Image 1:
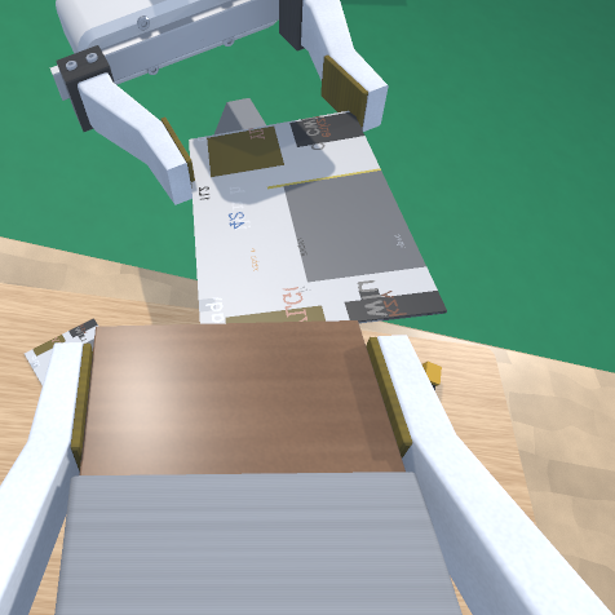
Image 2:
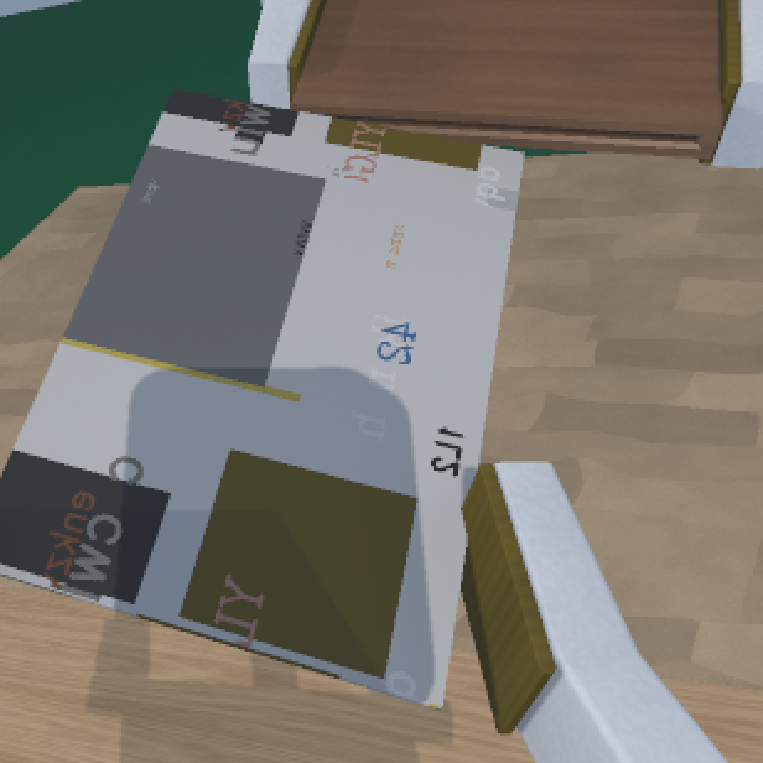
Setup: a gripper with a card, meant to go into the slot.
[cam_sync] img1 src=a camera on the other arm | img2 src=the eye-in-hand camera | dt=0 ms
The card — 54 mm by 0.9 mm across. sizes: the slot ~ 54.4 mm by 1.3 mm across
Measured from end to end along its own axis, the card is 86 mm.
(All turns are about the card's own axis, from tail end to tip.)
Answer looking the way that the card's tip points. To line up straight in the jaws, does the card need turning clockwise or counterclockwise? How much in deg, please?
Clockwise, 1.2 degrees
